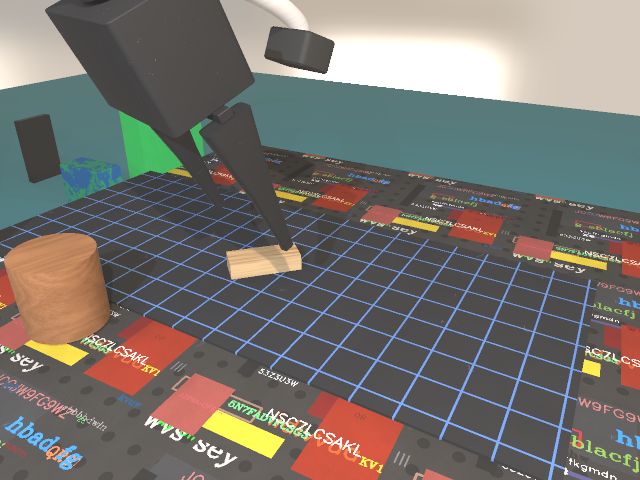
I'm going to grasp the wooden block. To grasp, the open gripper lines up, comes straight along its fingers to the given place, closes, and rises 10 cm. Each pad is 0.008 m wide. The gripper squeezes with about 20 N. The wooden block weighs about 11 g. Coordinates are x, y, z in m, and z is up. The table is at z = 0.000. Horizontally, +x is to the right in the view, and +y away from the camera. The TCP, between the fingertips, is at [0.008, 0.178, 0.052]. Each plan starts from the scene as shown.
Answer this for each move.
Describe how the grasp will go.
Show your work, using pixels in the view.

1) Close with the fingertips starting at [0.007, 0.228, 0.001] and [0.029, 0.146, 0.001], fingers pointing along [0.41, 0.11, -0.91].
Open fingertips: [260, 253] and [278, 306]
Their height above the table: 0.001 m
Way in: a finger hits the table at [274, 308].
Answer: A finger hits the table on the way in.

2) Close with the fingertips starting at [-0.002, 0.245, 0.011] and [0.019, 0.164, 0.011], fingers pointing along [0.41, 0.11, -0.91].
Open fingertips: [251, 234] and [267, 282]
Their height above the table: 0.011 m
Way in: clear.
The fingers overlap it by 0.005 m from their tips.
Width at the pads: 0.023 m
Once gripped, the pads press on it head-on.
Weight: about 11 g
Center of mass: [263, 260]
The pads can hold that.
Answer: It's held firmly, and lifts cleanly.

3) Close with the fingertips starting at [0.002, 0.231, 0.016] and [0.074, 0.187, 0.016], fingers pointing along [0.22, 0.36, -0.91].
Open fingertips: [254, 236] and [338, 262]
Their height above the table: 0.016 m
Way in: clear.
Between the pads: nothing. They close 0.001 m short of it.
Answer: The fingers miss it, and close on air.

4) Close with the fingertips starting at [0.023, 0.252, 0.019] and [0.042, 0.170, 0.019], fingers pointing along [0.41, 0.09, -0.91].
Open fingertips: [280, 222] and [297, 269]
Their height above the table: 0.019 m
Way in: clear.
Between the pads: nothing. They close 0.005 m short of it.
Answer: The fingers miss it, and close on air.
